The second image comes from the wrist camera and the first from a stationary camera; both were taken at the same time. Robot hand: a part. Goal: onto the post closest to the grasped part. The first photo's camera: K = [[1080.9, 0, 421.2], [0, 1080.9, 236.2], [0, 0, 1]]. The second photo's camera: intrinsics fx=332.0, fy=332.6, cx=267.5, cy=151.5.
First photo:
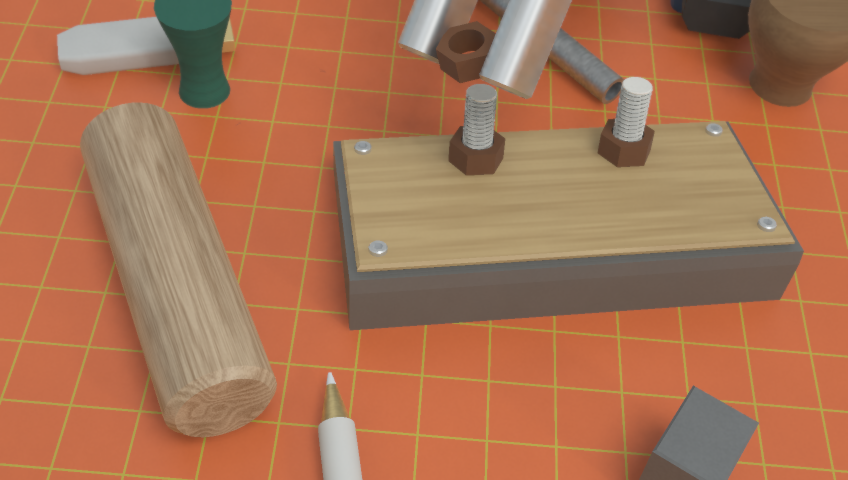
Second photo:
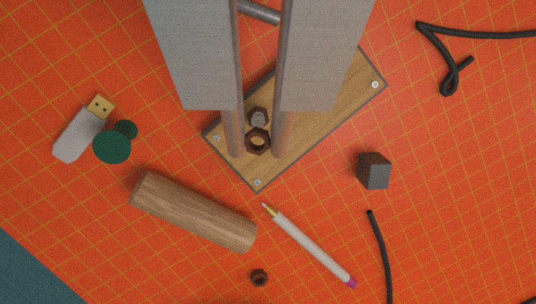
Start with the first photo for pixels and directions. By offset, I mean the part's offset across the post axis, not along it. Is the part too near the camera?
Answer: Yes
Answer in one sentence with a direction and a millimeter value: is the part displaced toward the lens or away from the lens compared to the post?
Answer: It is displaced 6.0 mm toward the lens.
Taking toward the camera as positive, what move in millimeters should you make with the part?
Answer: -6.0 mm
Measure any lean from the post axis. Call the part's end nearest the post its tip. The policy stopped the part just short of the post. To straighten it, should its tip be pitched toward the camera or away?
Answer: Its tip should be pitched toward the camera.
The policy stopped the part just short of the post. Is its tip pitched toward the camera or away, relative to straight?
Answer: Its tip is pitched away from the camera.
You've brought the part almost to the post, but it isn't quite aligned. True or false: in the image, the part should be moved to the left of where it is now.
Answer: False
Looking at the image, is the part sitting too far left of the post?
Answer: Yes
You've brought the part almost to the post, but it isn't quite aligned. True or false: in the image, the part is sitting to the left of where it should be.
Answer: True
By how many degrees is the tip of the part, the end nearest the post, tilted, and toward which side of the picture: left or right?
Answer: 12° to the right
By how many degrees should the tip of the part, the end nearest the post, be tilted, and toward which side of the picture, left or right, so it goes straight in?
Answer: 12° to the left
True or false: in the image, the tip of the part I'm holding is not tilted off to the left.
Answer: True
